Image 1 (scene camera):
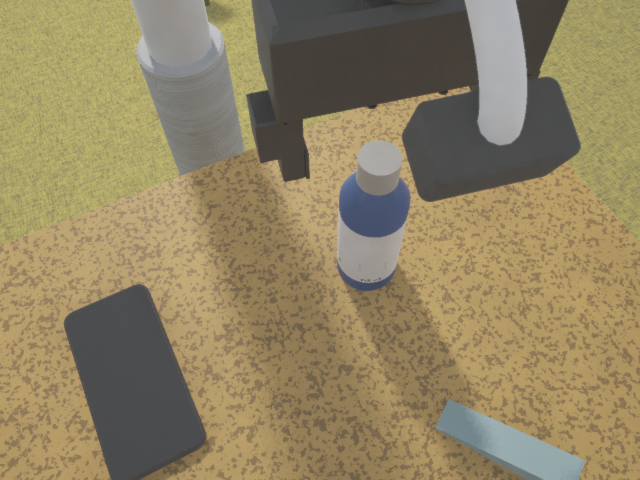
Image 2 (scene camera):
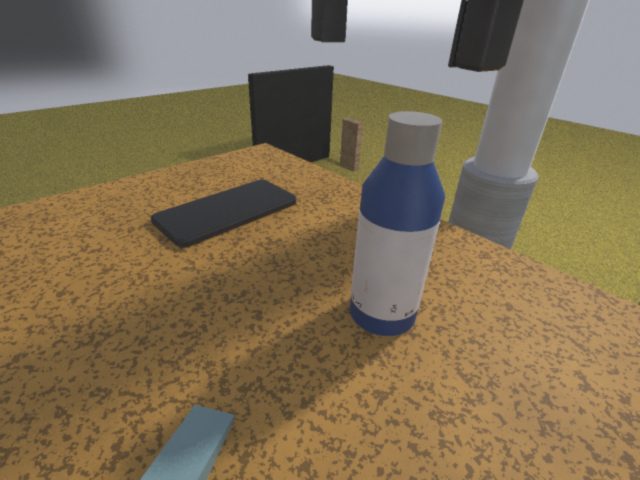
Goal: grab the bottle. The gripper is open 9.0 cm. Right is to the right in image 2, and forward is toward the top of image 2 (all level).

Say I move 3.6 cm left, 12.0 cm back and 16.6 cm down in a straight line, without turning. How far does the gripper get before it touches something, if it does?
All the way
